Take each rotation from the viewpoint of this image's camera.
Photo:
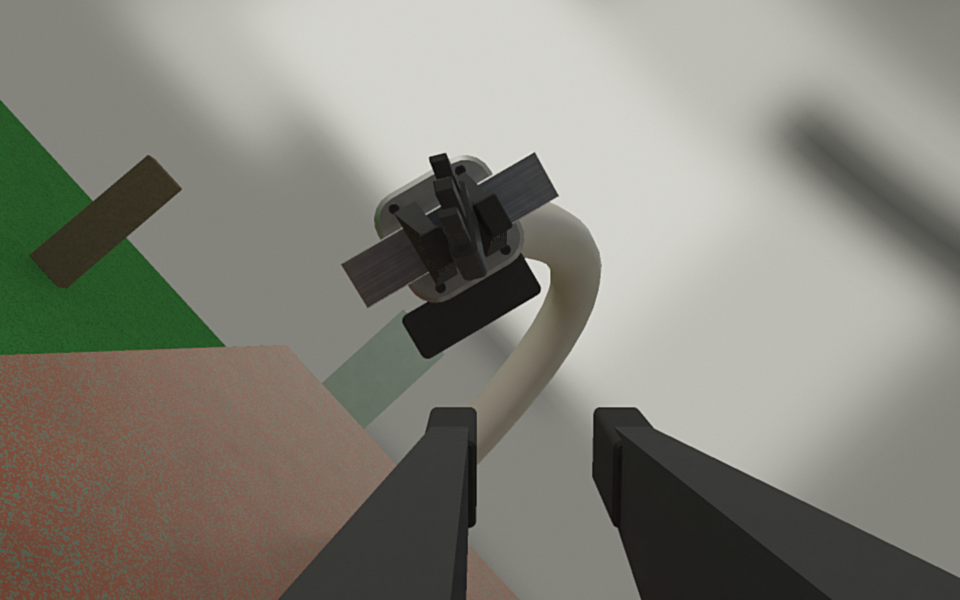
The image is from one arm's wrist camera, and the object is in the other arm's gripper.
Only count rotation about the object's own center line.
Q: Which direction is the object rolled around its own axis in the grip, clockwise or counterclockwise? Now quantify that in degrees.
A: 19° clockwise

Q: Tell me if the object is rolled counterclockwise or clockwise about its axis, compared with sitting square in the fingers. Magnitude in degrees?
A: 19° clockwise
